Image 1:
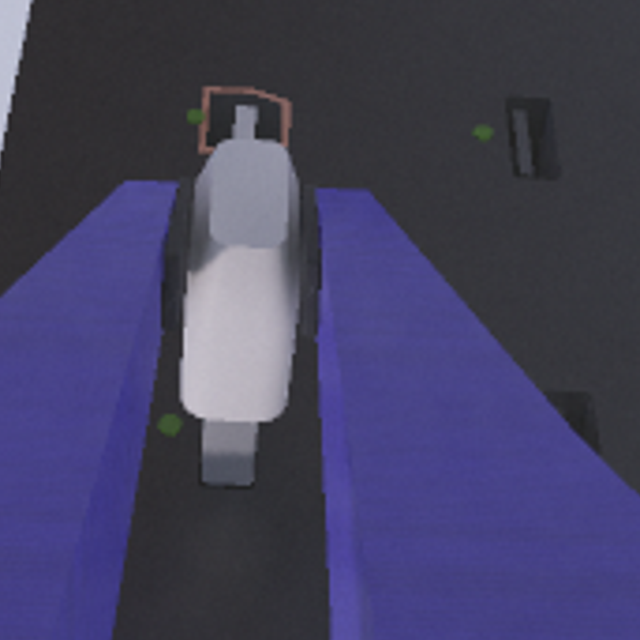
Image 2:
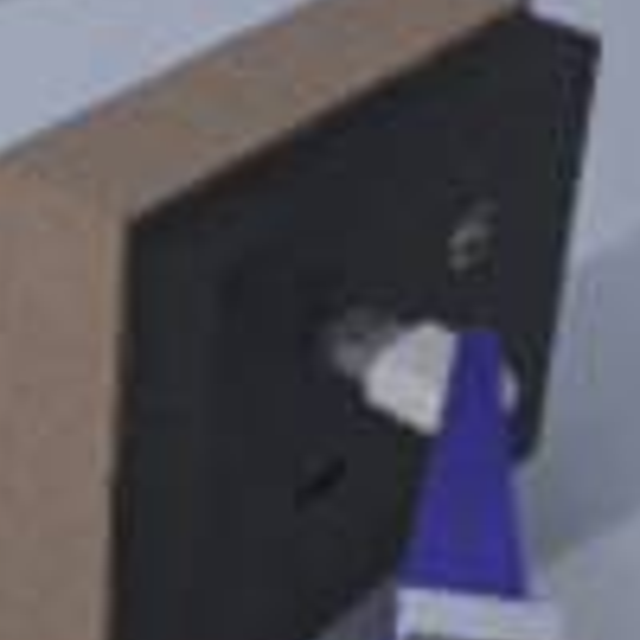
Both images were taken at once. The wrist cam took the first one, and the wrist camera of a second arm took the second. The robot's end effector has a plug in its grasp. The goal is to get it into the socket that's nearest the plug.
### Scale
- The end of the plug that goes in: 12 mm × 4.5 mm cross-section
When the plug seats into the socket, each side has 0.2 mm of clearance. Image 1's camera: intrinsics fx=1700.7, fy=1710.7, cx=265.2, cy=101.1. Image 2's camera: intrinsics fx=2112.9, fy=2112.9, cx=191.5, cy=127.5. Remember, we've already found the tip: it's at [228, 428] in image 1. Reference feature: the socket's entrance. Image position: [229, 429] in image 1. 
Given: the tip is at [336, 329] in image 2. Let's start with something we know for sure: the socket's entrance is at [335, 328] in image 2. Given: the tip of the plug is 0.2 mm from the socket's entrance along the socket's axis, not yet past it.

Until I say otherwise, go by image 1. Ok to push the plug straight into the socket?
Yes. It's lined up and straight, so push it straight in.
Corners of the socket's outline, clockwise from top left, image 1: [205, 371], [259, 374], [255, 490], [197, 487]
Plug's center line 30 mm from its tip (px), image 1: [249, 193]
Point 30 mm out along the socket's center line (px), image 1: [243, 192]
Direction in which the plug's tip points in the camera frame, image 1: [-0.07, 0.73, 0.68]
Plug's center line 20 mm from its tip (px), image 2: [440, 381]
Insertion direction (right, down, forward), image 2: [-0.77, -0.33, 0.54]
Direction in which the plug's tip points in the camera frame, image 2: [-0.77, -0.35, 0.54]
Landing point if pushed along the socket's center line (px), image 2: [335, 328]
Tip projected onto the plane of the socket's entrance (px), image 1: [228, 429]
